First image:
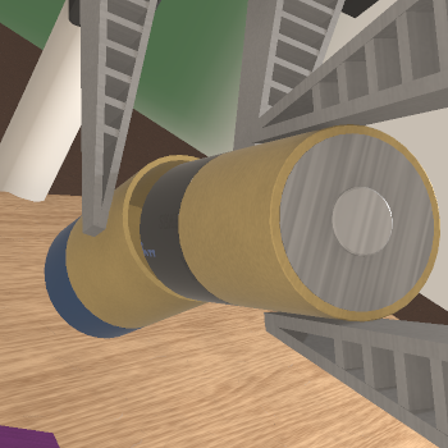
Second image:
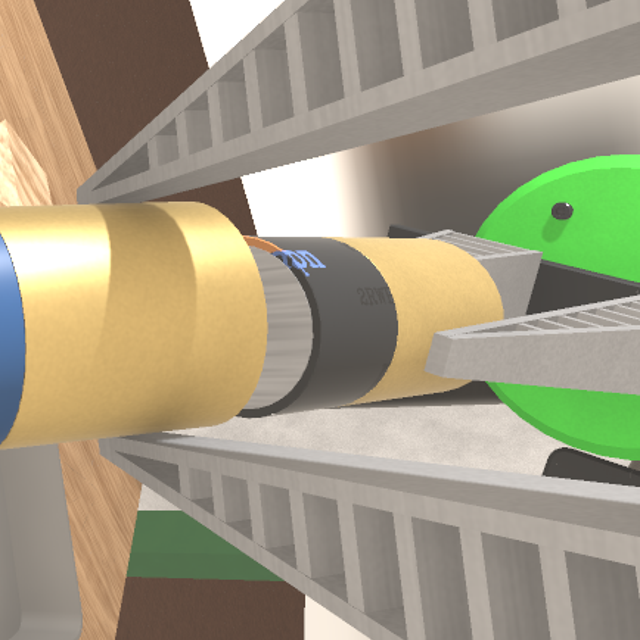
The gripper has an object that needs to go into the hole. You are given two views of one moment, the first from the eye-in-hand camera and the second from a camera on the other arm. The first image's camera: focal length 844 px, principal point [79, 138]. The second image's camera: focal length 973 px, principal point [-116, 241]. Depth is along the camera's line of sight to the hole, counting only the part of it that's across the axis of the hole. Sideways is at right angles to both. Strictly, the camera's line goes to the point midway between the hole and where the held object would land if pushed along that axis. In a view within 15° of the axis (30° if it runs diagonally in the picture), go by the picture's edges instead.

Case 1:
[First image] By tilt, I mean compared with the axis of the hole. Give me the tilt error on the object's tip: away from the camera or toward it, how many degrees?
Away from the camera, 11°
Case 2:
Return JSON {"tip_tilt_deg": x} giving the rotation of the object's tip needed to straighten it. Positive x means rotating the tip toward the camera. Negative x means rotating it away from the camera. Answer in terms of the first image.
{"tip_tilt_deg": 11}
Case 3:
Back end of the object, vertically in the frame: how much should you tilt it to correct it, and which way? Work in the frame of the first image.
10°, up
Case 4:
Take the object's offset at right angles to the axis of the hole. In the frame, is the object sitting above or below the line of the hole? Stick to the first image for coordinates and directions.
Below
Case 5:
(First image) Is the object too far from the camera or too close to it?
Too close to the camera, by 6 mm.
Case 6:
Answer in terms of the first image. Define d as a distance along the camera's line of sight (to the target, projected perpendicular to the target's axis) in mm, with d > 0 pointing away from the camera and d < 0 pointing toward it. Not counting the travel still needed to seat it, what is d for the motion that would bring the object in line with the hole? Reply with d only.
6
